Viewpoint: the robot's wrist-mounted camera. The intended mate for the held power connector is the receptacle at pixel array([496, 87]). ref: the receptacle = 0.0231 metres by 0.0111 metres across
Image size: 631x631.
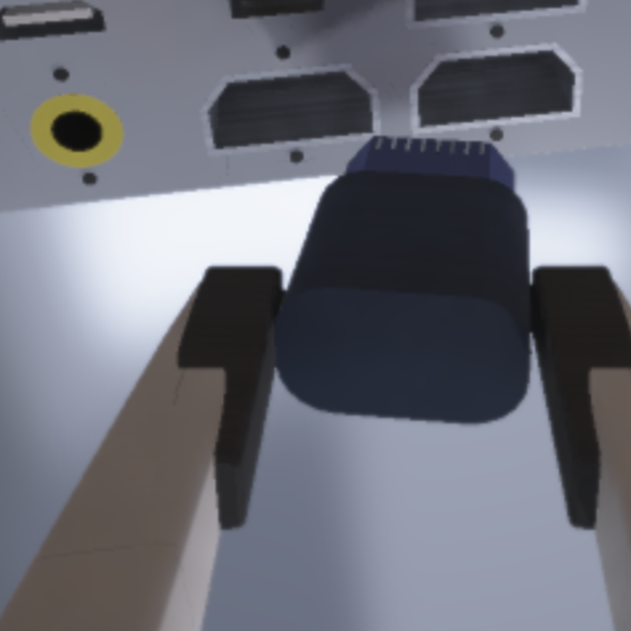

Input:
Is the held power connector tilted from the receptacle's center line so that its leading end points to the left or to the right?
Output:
Right

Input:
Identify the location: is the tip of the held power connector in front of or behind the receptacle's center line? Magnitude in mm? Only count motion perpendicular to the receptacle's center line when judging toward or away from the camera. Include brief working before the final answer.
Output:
Leading end at (431, 173), receptacle at (496, 87)
Gap along the axis ≈ 11.6 mm
Pushed straight in, it lands at (419, 124)
Its miss has a component of 13.5 px away from the viewer
Scale that way ≈ 5.62 px/mm
Offset = 13.5 / 5.62 = 2.4 mm
Answer: Behind, 2.4 mm

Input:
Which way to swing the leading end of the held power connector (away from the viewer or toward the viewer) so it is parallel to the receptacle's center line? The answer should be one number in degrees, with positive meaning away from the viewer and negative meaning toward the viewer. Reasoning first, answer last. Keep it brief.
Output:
Leading end at (431, 173)
30 mm back along its center line: (409, 307)
If it were straight, that would be at (469, 338)
The difference has a component of 38.5 px toward the viewer
At about 6.48 px/mm, that's 38.5 / 6.48 = 5.9 mm
Its tail end leans asin(5.9 / 30) = 11° that way, so its leading end points away from the viewer
Answer: -11

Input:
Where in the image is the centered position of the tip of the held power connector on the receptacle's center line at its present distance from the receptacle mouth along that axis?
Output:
(513, 133)

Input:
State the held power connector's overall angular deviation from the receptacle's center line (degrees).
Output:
15°
